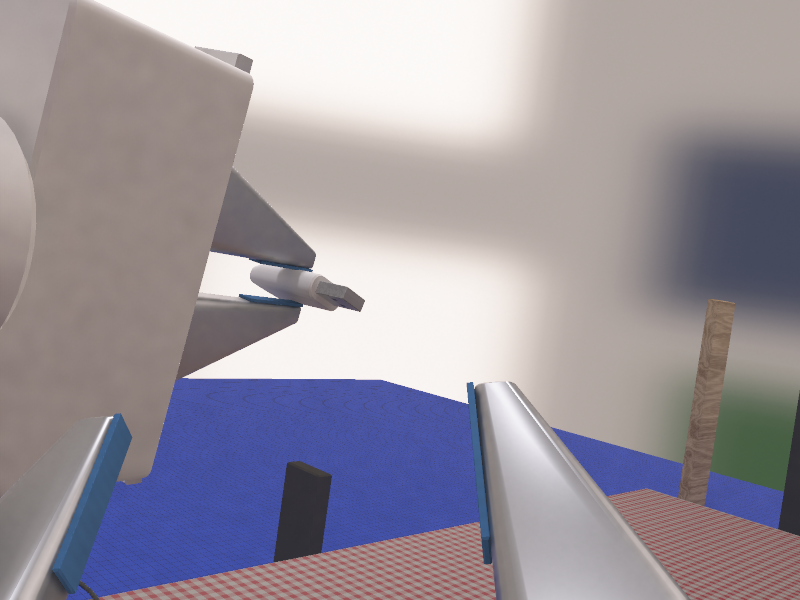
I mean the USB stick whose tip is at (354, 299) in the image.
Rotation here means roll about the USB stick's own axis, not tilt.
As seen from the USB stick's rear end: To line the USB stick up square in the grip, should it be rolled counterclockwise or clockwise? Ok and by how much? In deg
18 degrees clockwise

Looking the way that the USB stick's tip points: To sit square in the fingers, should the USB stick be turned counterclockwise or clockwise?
Clockwise

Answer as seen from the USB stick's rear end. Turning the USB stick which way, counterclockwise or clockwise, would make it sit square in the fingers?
Clockwise

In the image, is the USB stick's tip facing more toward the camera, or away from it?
Toward
